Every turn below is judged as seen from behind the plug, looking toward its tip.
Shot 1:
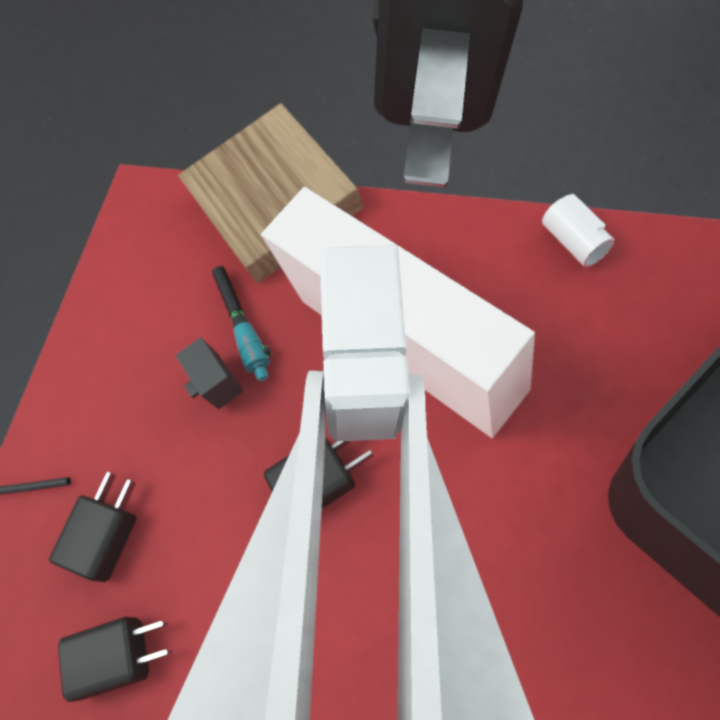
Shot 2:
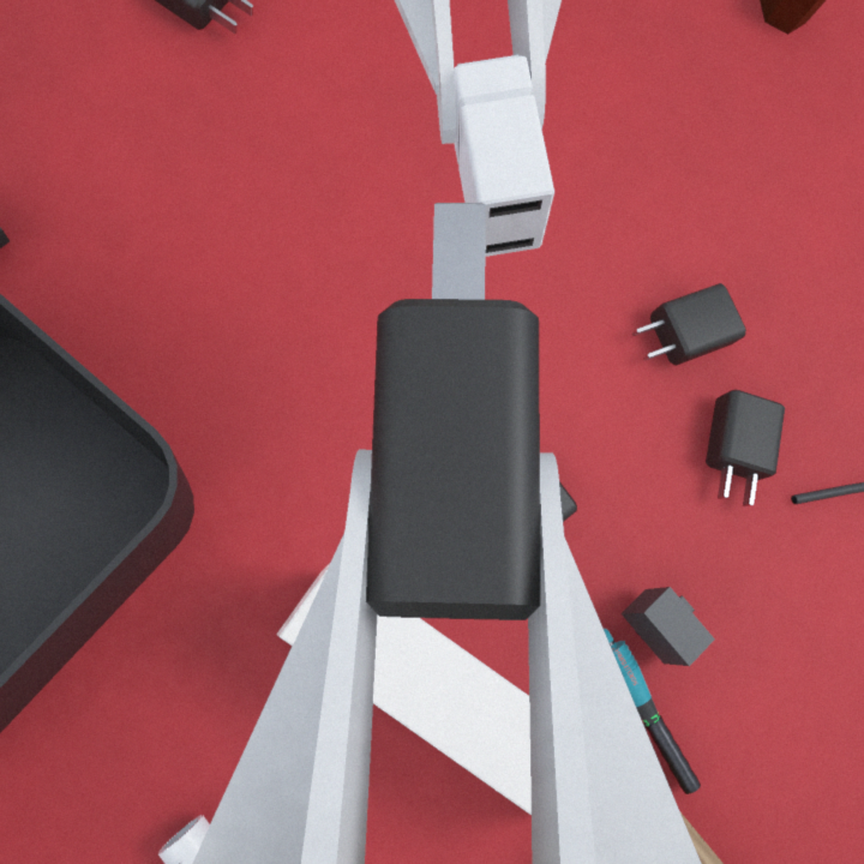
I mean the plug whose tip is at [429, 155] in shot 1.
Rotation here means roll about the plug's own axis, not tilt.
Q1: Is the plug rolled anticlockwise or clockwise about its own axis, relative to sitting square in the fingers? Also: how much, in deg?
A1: 0°

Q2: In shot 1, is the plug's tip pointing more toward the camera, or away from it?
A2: toward
